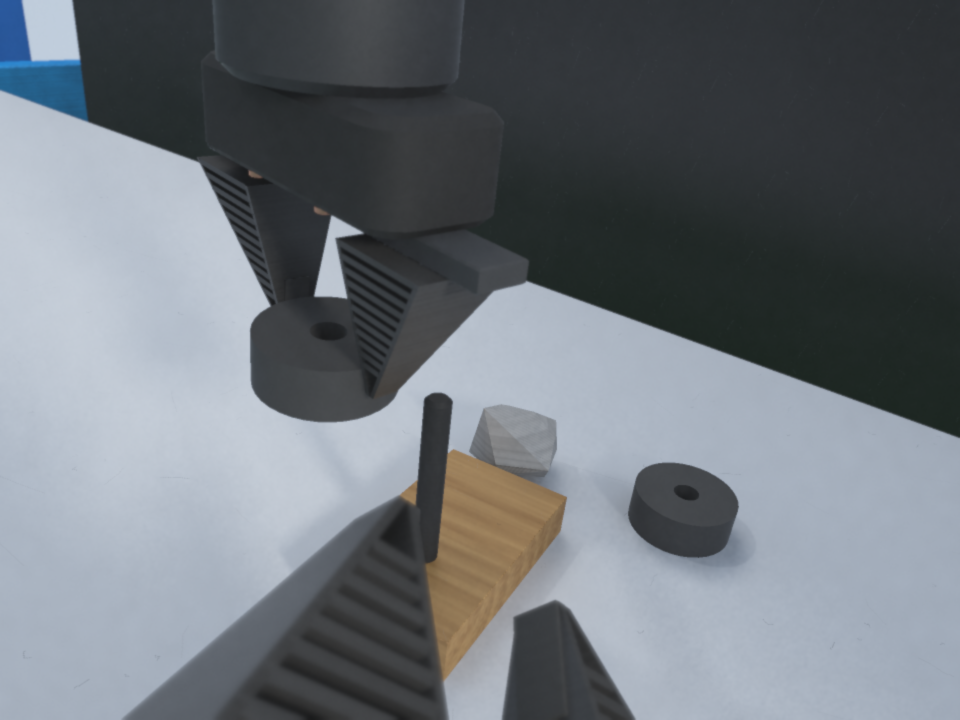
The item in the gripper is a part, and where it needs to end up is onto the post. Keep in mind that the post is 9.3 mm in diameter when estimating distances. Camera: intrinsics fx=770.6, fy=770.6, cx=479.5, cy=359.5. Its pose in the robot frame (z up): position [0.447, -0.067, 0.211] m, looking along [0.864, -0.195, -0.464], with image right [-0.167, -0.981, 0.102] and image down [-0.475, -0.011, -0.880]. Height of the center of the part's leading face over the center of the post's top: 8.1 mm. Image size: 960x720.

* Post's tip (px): (438, 397)
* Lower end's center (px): (326, 379)
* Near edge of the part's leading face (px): (319, 422)
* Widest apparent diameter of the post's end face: 21 px
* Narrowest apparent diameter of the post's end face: 11 px
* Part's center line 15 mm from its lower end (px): (328, 336)
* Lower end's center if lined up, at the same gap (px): (440, 375)
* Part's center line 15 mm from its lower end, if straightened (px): (327, 335)
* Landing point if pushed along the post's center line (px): (326, 403)
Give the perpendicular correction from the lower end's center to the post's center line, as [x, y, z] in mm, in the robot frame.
[3.3, -35.0, 0.0]
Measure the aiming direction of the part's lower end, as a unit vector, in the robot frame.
[0.06, 0.03, -1.00]
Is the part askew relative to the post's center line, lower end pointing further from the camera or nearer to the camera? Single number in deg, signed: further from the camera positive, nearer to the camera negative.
3
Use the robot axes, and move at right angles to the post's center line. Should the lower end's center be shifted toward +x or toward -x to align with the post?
+x
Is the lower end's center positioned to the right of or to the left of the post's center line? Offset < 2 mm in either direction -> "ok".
Left
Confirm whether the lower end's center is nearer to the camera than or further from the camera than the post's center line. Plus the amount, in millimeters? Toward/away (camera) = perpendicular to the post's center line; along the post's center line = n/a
Nearer, 6.3 mm
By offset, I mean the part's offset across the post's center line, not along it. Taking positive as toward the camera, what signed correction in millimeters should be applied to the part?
-6.3 mm
